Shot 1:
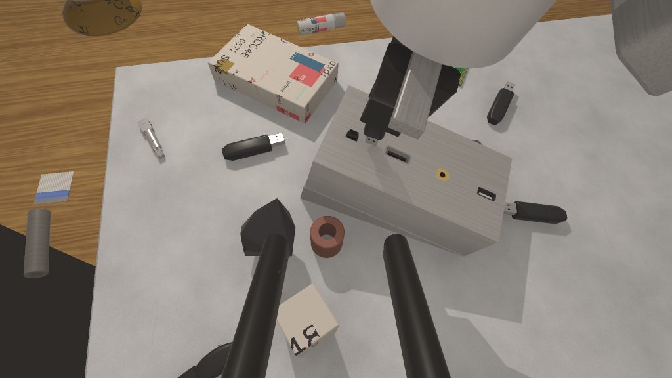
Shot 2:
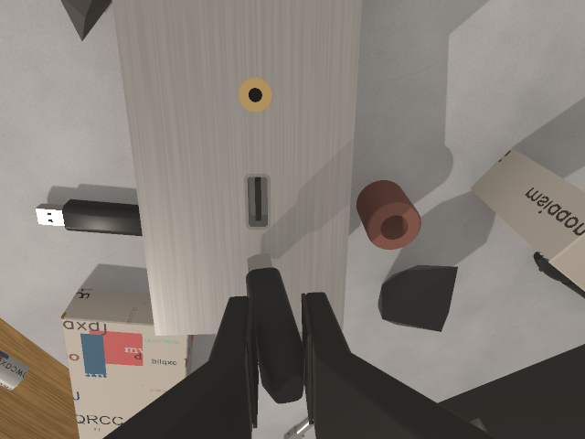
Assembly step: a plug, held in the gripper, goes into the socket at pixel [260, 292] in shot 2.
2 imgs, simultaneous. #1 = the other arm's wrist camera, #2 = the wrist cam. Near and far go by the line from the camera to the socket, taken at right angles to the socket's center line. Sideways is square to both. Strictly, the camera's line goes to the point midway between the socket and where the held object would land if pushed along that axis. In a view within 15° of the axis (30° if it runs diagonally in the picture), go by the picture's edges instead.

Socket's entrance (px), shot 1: (352, 135)
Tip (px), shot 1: (372, 139)
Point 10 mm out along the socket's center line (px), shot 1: (356, 126)
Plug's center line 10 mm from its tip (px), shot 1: (374, 132)
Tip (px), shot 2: (258, 264)
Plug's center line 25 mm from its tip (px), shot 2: (270, 312)
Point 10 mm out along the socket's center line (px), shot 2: (259, 307)
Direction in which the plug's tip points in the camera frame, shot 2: [-0.20, -0.44, 0.87]
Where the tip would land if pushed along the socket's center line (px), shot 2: (258, 259)
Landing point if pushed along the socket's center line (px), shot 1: (370, 142)
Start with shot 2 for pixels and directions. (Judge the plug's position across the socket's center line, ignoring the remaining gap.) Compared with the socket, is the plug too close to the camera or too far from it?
Too close
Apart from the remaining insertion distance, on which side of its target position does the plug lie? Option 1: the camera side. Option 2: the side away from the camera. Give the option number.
1
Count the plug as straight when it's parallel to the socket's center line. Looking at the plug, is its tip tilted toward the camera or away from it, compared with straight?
toward
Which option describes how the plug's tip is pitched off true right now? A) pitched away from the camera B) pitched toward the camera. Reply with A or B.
B
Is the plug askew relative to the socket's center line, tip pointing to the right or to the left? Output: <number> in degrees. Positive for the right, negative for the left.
-9
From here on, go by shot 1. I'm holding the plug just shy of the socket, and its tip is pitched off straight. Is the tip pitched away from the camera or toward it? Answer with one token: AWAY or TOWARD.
AWAY
